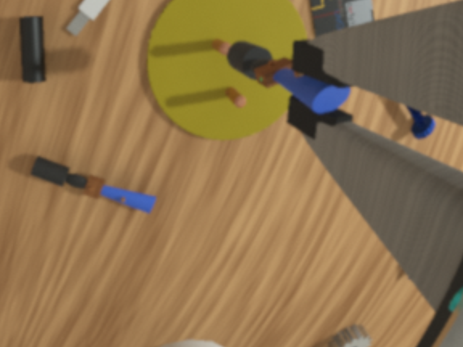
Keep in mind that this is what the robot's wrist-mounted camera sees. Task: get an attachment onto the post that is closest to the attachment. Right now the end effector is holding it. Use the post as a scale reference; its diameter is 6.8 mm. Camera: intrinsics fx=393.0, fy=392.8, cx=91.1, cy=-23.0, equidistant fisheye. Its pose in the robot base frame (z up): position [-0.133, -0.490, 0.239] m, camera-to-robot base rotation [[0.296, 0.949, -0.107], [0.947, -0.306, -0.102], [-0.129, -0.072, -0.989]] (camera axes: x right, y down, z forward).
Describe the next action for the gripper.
Tilt the attachment's rear end 5.4 deg left and 2.1 deg up in the image, pivoting on its leading end. Move the attachment 1 mm left. Then push it straight on.

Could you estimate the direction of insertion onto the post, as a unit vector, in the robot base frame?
[0.00, 0.00, -1.00]

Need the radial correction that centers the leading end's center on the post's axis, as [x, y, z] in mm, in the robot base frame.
[-0.4, -1.1, 0.0]

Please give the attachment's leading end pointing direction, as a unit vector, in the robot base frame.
[-0.06, -0.08, -0.99]
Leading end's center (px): (240, 55)
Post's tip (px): (226, 49)
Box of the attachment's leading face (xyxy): [226, 40, 254, 70]
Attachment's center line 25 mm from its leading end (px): (260, 64)
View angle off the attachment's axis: 21.8 deg
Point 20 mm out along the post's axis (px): (235, 53)
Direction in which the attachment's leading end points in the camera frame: [0.04, 0.04, 1.00]
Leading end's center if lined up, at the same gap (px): (238, 55)
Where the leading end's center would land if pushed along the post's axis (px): (228, 49)
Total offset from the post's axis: 1 mm
